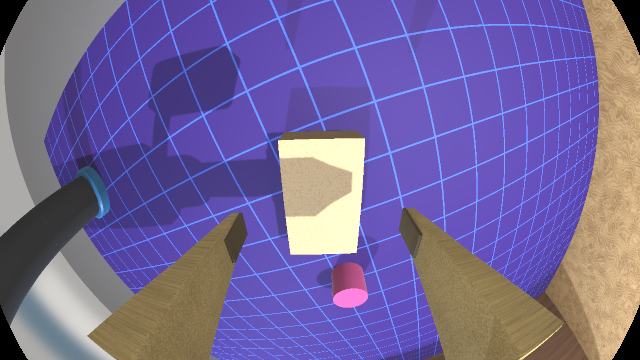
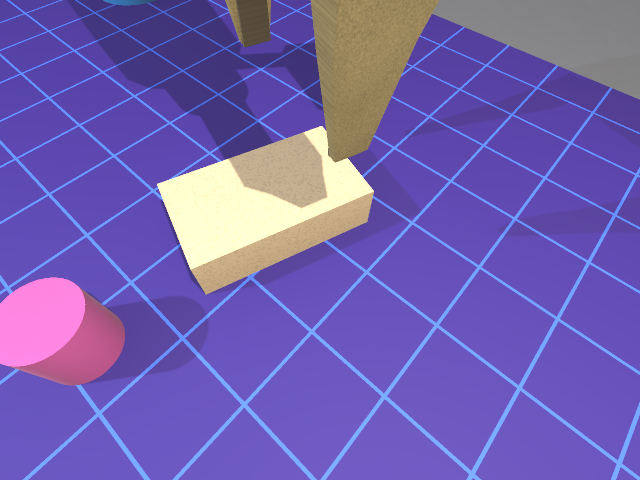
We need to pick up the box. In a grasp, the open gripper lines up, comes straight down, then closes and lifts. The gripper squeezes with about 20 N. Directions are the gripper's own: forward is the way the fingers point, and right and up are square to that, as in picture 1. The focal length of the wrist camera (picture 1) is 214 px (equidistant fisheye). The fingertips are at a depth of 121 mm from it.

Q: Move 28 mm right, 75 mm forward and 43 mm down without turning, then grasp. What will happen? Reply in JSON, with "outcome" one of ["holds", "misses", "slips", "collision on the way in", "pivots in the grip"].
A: {"outcome": "collision on the way in"}

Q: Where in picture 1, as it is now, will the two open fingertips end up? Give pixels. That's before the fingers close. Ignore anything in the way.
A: (303, 214) and (395, 211)

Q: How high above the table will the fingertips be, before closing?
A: 18 mm

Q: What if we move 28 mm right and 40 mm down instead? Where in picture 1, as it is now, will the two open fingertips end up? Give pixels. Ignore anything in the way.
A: (297, 269) and (425, 259)

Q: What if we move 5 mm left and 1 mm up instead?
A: (236, 222) and (392, 218)

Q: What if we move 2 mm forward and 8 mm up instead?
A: (243, 210) and (401, 206)

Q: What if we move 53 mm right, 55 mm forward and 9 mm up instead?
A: (329, 172) and (436, 170)
